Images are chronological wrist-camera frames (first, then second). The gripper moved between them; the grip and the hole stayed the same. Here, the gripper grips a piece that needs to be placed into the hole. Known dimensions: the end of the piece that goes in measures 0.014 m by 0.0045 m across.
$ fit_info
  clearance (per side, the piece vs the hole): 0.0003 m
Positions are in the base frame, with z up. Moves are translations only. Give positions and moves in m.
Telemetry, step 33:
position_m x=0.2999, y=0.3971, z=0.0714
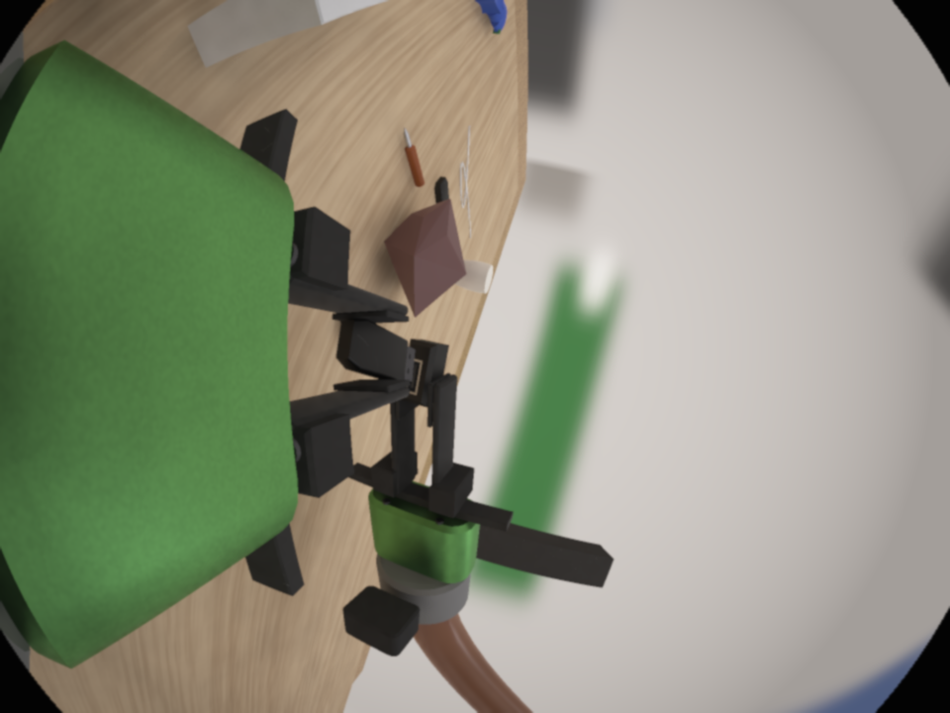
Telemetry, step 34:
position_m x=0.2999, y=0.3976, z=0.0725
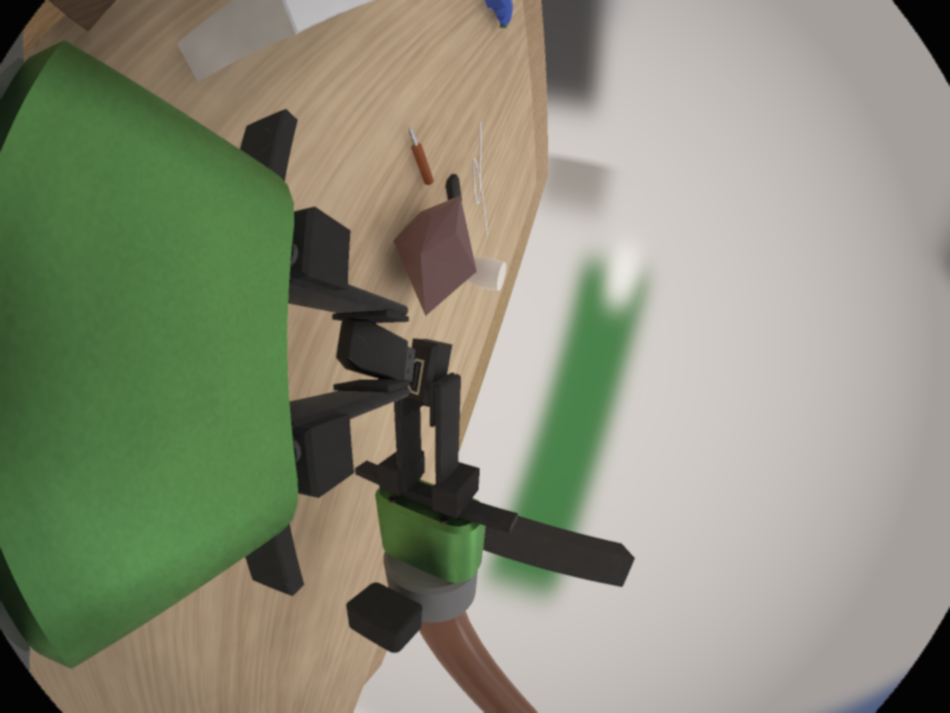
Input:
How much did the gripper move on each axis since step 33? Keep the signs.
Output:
x=0.0000, y=0.0005, z=0.0011
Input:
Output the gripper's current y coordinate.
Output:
0.3976 m
